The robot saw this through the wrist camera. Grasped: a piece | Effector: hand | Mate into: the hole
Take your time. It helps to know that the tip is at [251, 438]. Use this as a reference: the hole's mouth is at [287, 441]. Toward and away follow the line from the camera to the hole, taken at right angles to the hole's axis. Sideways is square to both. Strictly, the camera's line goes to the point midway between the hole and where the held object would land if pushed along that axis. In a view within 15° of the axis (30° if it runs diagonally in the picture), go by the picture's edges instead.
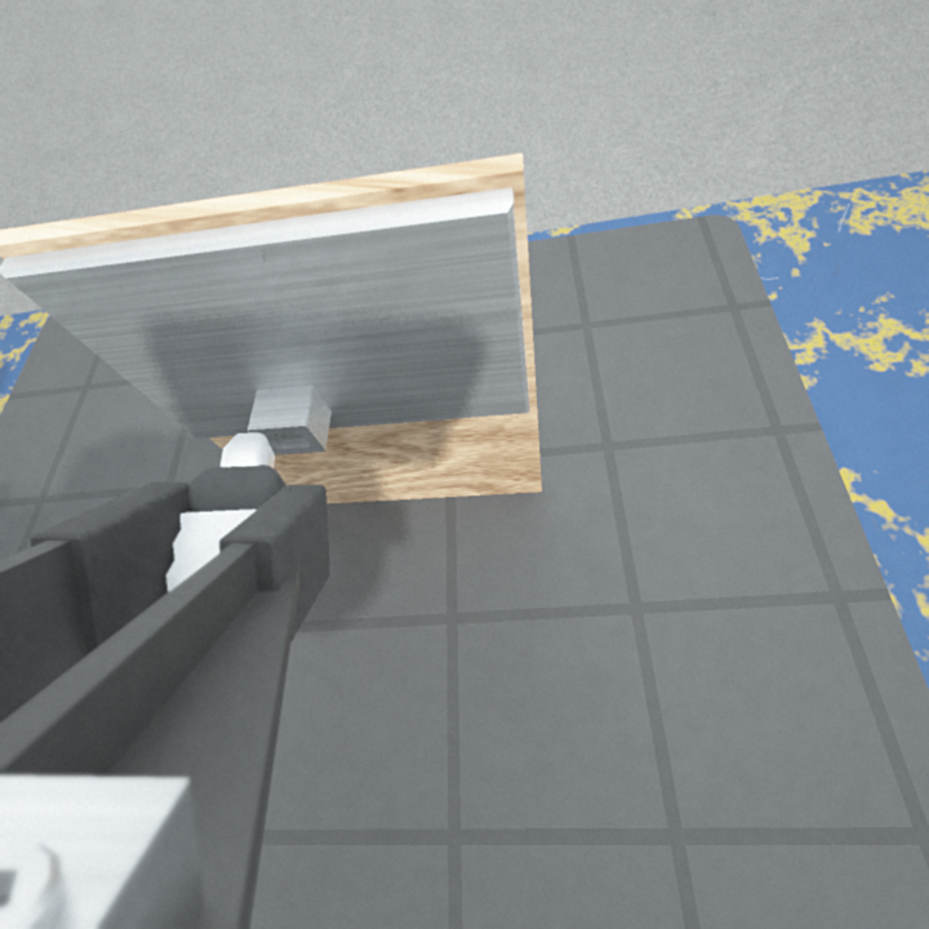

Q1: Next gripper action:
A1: Tilt the piece's tail end 4° left and 2° to the far side, pivoting on its tip. Roll it 10° counterclockwise, as seen from its tail end. Shift the piece 7 mm right and 12 mm to the far side. Then guide it straight in.

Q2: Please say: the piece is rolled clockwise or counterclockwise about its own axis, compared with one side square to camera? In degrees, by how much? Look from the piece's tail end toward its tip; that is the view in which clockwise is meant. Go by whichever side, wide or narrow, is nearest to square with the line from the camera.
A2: 23° counterclockwise

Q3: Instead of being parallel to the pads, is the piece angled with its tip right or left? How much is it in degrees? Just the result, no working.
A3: 4° left

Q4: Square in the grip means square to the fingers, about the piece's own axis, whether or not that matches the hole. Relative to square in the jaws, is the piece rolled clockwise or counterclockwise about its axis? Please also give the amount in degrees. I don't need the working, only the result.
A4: 0°
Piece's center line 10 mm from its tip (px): [244, 482]
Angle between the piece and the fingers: 49°
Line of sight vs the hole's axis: 62°
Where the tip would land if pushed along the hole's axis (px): [258, 408]
